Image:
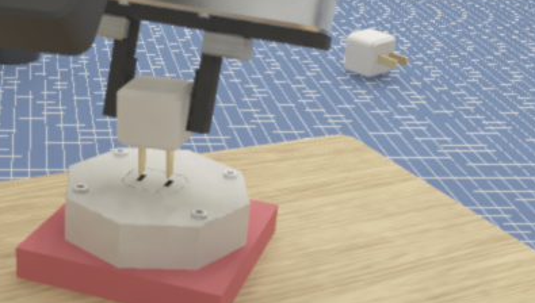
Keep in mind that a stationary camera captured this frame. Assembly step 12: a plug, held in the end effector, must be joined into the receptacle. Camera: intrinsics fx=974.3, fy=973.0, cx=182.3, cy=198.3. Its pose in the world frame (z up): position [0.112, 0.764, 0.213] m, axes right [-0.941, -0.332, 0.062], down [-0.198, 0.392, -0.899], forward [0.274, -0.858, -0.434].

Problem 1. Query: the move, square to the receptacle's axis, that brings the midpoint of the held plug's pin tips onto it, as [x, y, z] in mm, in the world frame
[0.0, 0.4, 0.0]

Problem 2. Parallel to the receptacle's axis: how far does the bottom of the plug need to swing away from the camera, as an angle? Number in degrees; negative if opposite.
2.7
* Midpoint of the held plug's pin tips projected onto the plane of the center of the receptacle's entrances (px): [155, 180]

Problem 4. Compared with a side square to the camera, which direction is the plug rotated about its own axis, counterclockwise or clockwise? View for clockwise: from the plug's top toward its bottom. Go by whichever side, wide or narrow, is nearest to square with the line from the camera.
Clockwise
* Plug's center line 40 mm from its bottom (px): [157, 86]

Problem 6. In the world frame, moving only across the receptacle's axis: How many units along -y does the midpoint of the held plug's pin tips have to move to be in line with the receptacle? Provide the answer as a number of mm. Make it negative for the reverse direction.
0
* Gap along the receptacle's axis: 3 mm

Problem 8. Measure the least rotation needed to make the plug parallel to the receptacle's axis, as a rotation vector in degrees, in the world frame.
[-2, -3, 0]
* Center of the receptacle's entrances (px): [155, 180]
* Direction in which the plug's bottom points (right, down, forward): [-0.03, 0.92, 0.39]

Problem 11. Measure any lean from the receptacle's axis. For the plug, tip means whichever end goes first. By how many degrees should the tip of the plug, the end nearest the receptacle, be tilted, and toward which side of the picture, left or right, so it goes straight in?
2.1° to the left

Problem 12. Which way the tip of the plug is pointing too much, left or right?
It points too much to the right.
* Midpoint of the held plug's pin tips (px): [155, 174]
